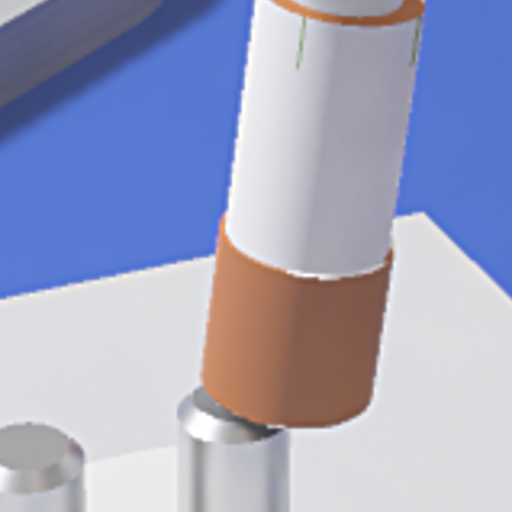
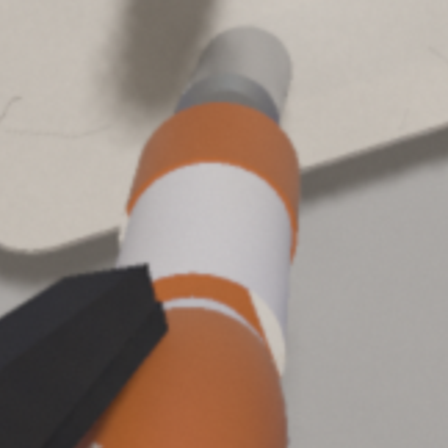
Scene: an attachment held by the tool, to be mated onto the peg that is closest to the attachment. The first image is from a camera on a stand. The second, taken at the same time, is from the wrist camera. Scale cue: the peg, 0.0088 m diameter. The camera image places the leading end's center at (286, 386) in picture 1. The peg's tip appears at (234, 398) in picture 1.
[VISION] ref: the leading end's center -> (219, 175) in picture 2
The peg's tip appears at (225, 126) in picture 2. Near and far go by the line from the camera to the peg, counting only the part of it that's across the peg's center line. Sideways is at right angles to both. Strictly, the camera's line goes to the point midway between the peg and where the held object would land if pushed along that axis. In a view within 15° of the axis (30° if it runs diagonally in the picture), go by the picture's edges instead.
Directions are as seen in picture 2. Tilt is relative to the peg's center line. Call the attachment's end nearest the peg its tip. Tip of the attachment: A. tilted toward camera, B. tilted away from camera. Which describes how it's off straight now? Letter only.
A

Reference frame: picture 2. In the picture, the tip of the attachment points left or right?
left

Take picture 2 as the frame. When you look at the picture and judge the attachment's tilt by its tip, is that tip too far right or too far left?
The tip is too far left.

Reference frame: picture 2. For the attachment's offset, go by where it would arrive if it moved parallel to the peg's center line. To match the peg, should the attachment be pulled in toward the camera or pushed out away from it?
Pulled in
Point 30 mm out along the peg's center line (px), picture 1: (237, 42)
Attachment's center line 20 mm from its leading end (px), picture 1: (319, 148)
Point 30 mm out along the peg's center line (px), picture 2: (187, 232)
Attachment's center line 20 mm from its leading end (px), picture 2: (203, 277)
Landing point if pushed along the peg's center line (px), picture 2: (220, 172)
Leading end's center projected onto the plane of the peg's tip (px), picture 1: (285, 399)
